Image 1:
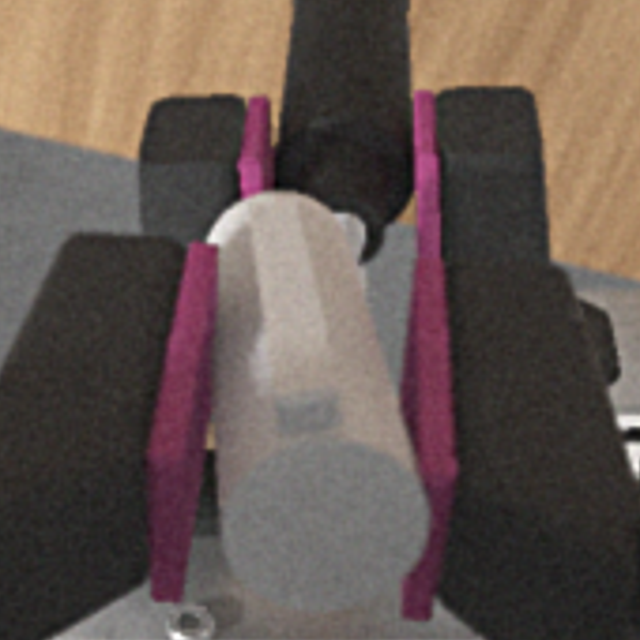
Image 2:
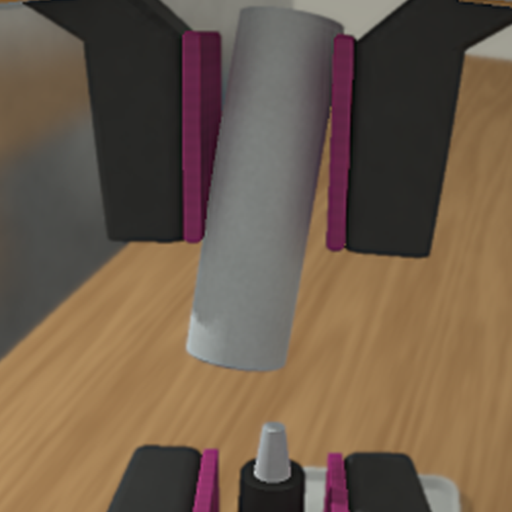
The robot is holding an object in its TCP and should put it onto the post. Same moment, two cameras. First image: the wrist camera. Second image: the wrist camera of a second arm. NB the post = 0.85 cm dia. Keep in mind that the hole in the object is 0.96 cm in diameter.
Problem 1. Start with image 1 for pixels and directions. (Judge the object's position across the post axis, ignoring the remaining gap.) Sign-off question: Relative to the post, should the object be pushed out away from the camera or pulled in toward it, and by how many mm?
Out away from the camera, 4.7 mm

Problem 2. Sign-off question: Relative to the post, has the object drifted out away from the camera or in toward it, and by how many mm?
In toward the camera, 4.7 mm

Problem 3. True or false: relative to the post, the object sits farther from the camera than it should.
False

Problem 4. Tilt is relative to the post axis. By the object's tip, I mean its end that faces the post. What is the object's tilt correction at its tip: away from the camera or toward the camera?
The tip needs 11° toward the camera.

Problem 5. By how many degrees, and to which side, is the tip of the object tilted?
7° to the left

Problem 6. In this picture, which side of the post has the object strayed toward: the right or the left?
It has strayed toward the left.

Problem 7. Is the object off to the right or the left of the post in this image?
The left
